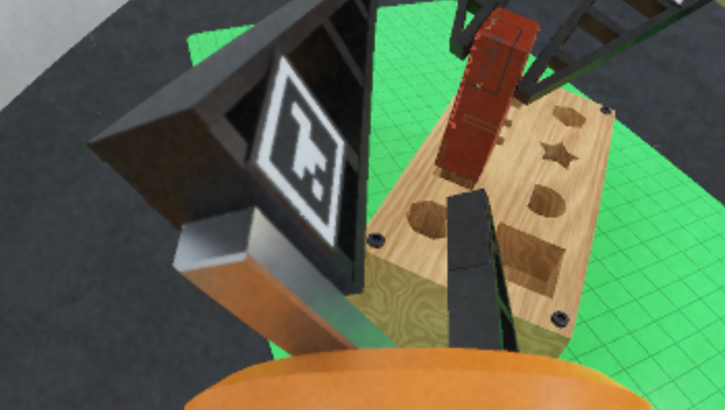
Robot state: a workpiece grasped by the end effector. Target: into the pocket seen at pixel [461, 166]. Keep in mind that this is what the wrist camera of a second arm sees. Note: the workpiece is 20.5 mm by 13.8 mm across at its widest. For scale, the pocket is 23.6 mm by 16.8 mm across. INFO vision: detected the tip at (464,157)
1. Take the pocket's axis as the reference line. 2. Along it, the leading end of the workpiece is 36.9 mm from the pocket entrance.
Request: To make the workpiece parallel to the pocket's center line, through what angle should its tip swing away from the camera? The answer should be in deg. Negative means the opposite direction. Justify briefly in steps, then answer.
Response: Tip at (464,157)
30 mm back along its center line: (494,74)
If it were straight, that would be at (494,74)
The difference has a component of 0.0 px toward the camera
At about 1.68 px/mm, that's 0.0 / 1.68 = 0.0 mm
Its back end leans asin(0.0 / 30) = 0° that way
So: 0

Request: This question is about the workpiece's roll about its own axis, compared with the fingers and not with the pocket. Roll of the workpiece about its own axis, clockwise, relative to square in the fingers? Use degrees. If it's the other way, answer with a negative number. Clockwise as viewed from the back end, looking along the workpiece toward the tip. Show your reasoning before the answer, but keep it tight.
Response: Across its tip, its midline runs from (446,149) to (483,165)
Square in the fingers, that would run from (447,147) to (482,166)
So it's rolled about 8° counterclockwise
So: -8

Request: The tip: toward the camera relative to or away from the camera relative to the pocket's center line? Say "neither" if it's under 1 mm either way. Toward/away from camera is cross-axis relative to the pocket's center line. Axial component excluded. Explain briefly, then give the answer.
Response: Tip at (464,157), pocket at (461,166)
Gap along the axis ≈ 36.9 mm
Pushed straight in, it lands at (435,239)
Its miss has a component of 77.6 px toward the camera
Scale that way ≈ 1.75 px/mm
Offset = 77.6 / 1.75 = 44.3 mm
So: Toward

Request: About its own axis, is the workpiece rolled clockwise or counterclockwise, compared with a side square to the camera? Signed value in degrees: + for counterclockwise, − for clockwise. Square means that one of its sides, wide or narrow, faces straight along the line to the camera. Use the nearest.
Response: -5

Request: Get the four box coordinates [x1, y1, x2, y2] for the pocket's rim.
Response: [432, 143, 488, 191]

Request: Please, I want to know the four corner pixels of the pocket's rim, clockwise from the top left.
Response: (451,143), (488,158), (472,191), (432,174)

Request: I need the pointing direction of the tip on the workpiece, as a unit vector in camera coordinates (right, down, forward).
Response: [-0.23, 0.80, 0.56]

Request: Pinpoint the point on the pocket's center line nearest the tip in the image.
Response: (488,89)

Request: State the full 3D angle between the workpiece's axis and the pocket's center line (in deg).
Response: 0°
